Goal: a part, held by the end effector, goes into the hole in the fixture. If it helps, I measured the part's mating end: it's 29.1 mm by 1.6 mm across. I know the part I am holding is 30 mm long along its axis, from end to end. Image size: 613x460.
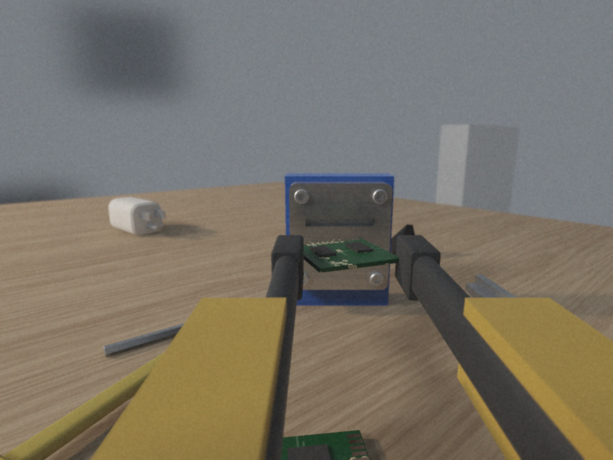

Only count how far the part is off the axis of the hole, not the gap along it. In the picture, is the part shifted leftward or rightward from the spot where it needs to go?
It's shifted leftward.

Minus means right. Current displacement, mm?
7.2 mm

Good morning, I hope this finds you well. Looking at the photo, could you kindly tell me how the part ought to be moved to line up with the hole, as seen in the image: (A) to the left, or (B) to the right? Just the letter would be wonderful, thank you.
B

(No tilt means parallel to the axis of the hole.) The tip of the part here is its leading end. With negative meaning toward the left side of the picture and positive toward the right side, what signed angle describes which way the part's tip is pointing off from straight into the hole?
-21°

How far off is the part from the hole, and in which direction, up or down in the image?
2.9 mm down

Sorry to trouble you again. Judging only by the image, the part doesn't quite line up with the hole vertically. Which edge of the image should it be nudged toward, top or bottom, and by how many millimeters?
Top, 2.9 mm

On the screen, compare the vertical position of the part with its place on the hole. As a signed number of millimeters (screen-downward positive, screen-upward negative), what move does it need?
-2.9 mm
